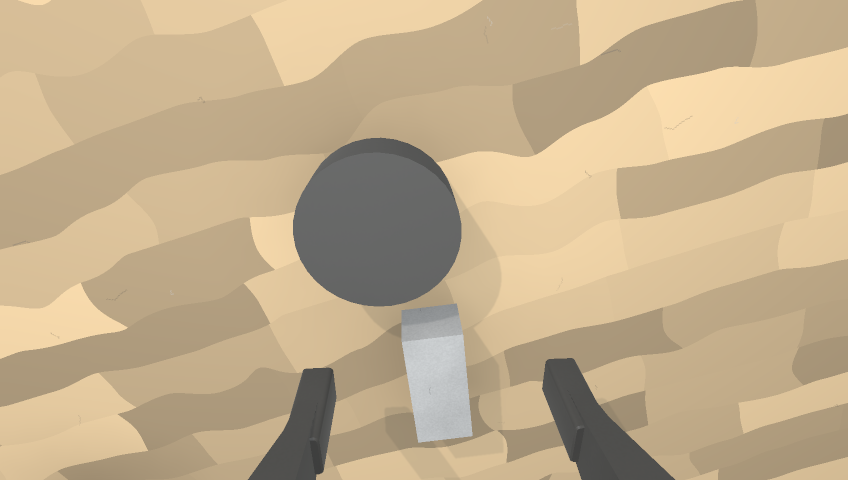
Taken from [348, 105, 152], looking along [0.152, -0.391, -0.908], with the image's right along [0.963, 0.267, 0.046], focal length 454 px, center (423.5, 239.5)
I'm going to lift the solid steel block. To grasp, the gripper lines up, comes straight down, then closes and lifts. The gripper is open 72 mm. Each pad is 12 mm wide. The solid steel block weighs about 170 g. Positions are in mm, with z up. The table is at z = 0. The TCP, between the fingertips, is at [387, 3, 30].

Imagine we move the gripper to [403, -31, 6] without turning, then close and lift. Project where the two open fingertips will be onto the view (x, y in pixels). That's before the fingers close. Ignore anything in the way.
[362, 412] and [531, 405]

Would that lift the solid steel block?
Yes.

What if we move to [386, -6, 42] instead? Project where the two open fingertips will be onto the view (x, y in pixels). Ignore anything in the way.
[320, 431] and [540, 421]

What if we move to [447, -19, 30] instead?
[477, 455] and [662, 446]

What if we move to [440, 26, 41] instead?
[509, 382] and [729, 373]

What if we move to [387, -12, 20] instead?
[328, 396] and [519, 388]

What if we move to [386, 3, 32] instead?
[330, 387] and [542, 379]
